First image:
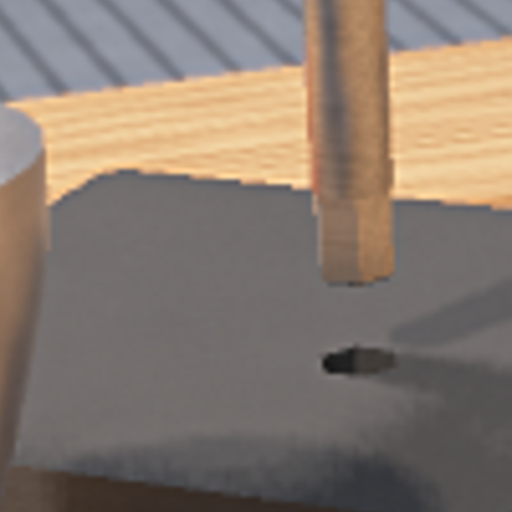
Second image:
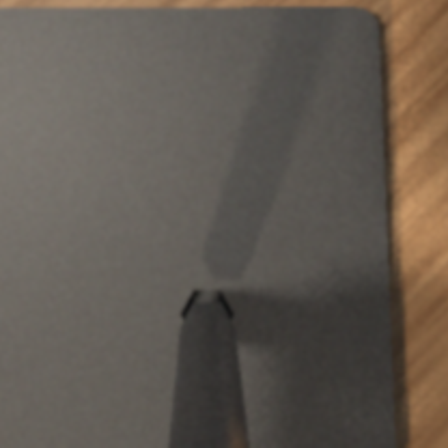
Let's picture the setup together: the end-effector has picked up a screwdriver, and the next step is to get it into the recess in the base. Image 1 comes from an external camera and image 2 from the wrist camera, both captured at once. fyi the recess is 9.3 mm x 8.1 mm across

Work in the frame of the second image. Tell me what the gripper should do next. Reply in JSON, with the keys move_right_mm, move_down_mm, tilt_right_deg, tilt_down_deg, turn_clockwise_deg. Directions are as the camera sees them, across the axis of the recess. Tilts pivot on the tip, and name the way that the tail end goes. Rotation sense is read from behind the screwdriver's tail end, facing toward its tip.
{"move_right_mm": 0.0, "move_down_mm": 0.1, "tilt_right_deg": 0, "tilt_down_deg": 0, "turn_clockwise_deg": 0}

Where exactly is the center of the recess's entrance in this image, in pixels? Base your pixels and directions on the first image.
(359,361)

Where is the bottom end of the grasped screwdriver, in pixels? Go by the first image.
(356,274)

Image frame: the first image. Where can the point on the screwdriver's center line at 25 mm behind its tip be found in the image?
(346,51)

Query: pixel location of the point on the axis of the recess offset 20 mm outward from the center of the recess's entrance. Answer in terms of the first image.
(352,186)

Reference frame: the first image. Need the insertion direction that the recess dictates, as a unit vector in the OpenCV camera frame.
[0.02, 0.96, 0.29]

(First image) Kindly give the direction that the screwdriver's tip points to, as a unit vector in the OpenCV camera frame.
[0.02, 0.96, 0.29]

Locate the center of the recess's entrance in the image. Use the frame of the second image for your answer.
(207,314)

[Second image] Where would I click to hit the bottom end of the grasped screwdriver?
(207,327)

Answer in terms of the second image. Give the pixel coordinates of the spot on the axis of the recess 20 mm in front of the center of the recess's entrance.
(207,344)

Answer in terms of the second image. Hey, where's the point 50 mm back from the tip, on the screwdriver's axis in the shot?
(208,433)

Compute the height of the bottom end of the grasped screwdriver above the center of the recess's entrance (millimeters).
10.0 mm

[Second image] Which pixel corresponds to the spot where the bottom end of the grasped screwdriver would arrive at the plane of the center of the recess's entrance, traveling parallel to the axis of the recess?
(207,313)

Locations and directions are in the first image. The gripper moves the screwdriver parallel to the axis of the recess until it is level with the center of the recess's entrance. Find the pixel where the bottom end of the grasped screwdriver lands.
(360,361)
